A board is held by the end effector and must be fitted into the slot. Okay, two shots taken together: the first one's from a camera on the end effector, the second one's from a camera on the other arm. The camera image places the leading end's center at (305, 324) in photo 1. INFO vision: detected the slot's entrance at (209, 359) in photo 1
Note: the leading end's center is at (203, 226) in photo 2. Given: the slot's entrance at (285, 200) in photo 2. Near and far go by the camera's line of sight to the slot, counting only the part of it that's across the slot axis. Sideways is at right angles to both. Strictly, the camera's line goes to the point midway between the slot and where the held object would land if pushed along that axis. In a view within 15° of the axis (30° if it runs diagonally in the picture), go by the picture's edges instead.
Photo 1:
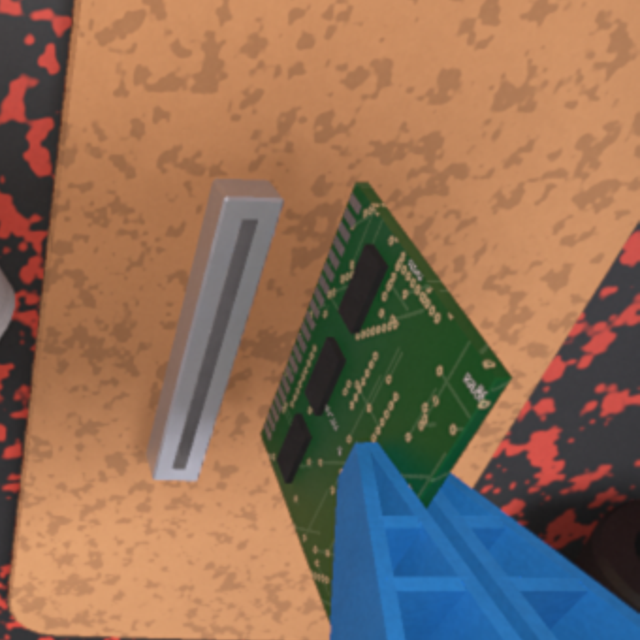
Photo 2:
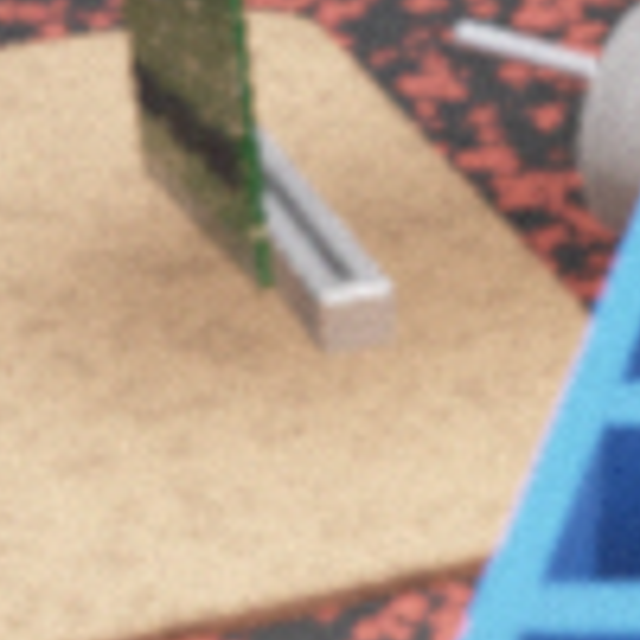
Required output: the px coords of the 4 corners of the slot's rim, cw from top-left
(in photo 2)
(221, 131), (240, 128), (358, 278), (337, 282)

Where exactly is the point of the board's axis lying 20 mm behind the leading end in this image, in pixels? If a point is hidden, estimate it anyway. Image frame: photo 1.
(350, 415)

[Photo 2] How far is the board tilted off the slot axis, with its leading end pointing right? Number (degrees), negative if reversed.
2

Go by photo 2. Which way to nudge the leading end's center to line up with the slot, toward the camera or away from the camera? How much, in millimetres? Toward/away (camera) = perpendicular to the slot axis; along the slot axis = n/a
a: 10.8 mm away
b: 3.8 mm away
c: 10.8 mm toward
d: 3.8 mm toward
a

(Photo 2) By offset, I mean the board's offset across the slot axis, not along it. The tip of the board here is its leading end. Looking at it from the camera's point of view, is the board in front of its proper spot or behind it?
front

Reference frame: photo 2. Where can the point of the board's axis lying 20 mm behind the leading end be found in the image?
(184, 54)

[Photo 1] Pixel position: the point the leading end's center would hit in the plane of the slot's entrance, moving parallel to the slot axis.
(300, 316)

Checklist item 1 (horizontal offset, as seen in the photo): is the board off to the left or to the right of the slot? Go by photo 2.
Left

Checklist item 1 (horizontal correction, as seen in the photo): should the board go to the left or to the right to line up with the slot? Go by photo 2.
Right

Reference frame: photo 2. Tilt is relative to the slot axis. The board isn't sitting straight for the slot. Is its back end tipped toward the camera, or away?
Away

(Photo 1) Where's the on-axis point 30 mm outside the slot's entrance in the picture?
(263, 486)

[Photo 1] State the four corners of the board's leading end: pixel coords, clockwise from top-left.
(353, 183), (366, 183), (269, 432), (260, 432)

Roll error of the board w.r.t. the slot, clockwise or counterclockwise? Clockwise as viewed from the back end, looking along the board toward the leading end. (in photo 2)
counterclockwise

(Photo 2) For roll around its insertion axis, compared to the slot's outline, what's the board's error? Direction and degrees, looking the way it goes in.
Counterclockwise 2°

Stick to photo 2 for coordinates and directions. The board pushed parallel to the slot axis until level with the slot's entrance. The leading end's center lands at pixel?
(205, 246)
